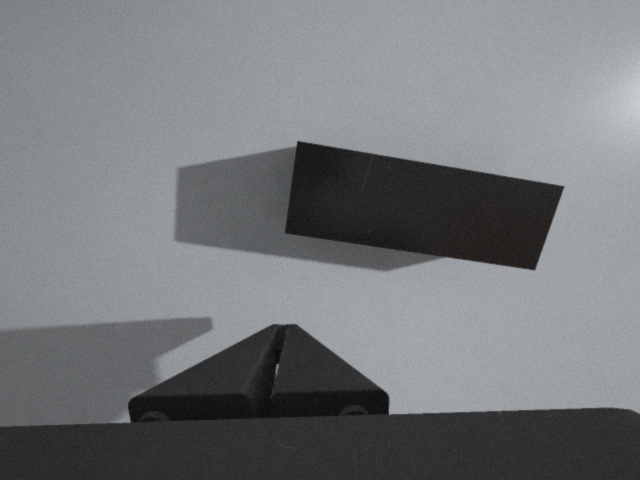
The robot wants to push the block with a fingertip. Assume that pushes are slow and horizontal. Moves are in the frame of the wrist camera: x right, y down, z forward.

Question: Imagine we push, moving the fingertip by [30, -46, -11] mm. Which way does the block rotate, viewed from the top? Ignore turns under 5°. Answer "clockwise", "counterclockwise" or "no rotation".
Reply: clockwise

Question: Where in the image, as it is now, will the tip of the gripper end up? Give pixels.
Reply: [372, 196]

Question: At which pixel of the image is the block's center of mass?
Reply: [410, 203]

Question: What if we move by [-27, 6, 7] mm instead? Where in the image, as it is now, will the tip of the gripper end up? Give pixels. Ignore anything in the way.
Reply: [214, 340]

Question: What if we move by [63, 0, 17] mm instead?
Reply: [442, 318]

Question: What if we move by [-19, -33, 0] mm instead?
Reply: [230, 236]

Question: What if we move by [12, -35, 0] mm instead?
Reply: [319, 232]
